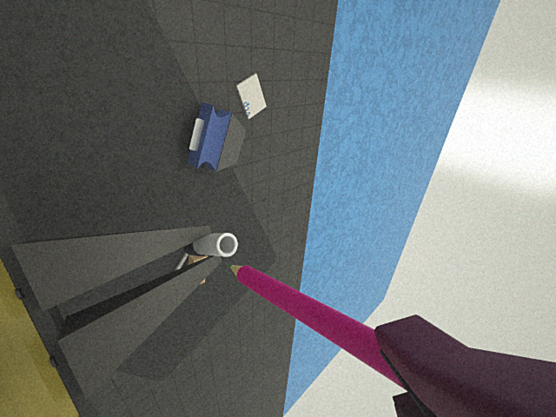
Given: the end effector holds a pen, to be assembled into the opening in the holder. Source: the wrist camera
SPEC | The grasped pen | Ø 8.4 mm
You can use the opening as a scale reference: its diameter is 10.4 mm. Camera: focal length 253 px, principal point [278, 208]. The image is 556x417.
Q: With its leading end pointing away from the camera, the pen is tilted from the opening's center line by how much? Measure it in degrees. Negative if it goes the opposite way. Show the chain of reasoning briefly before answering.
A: Leading end at [229, 265]
50 mm back along its center line: [287, 298]
If it were straight, that would be at [296, 275]
The difference has a component of 6.4 px towards the camera
At about 1.93 px/mm, that's 6.4 / 1.93 = 3.3 mm
Its back end leans asin(3.3 / 50) = 4° that way, so its leading end points away from the camera
=> 4
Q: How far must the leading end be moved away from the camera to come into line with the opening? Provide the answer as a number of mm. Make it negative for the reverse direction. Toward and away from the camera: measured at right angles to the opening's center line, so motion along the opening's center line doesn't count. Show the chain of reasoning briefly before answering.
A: Leading end at [229, 265], opening at [227, 244]
Gap along the axis ≈ 17.7 mm
Pushed straight in, it lands at [214, 263]
Its miss has a component of 11.2 px towards the camera
Scale that way ≈ 1.51 px/mm
Offset = 11.2 / 1.51 = 7.4 mm
=> 7.4
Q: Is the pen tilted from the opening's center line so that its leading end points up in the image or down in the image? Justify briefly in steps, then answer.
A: Leading end at [229, 265]
50 mm back along its center line: [287, 298]
If it were straight, that would be at [296, 275]
The difference has a component of 23.5 px down in the image
At about 2.79 px/mm, that's 23.5 / 2.79 = 8.4 mm
Its back end leans asin(8.4 / 50) = 10° that way, so its leading end points up in the image
=> up
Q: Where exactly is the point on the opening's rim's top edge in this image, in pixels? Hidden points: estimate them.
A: [228, 236]
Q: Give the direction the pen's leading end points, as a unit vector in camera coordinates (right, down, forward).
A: [-0.58, -0.06, 0.81]
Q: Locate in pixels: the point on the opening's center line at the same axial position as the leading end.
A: [243, 245]
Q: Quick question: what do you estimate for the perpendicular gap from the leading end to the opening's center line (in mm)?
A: 13.5 mm
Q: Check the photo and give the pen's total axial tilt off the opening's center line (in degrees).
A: 10 deg
